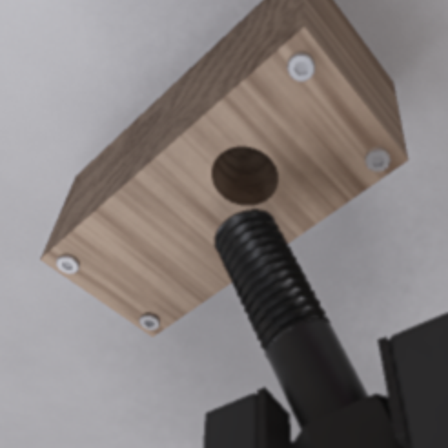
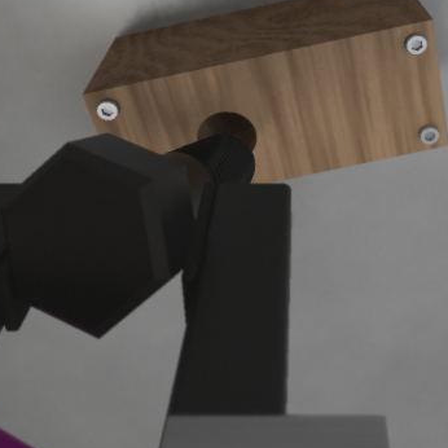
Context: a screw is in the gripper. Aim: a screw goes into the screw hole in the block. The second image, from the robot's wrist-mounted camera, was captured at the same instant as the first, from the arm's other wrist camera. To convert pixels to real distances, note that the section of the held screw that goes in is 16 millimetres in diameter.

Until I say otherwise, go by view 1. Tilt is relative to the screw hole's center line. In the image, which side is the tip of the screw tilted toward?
Left
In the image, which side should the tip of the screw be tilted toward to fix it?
Right
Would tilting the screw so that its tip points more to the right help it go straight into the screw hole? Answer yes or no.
yes
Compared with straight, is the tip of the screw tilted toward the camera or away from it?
The tip is tilted 10° toward the camera.
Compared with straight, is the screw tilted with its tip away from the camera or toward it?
It's tilted with its tip toward the camera.
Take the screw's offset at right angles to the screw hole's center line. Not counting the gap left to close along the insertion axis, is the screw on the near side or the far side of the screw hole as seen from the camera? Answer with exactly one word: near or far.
far
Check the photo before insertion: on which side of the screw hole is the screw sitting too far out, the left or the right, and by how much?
The right, 1.3 mm
